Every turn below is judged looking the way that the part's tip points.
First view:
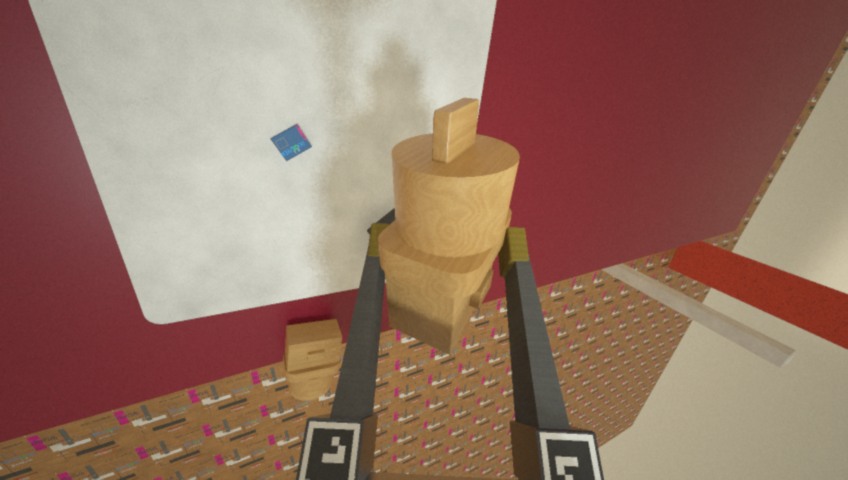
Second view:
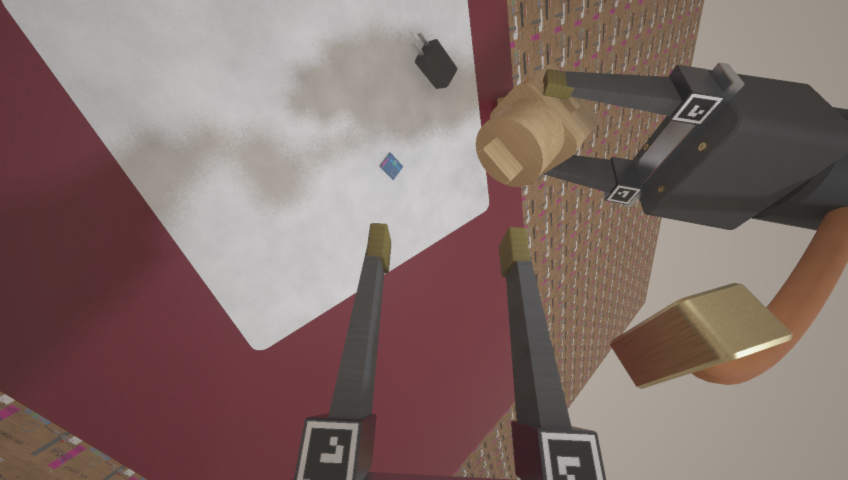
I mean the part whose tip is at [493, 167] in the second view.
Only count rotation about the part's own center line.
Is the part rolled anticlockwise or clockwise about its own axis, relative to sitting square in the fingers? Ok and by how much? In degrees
Anticlockwise, 26 degrees
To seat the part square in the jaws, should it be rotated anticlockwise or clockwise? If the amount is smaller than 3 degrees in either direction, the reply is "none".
Clockwise
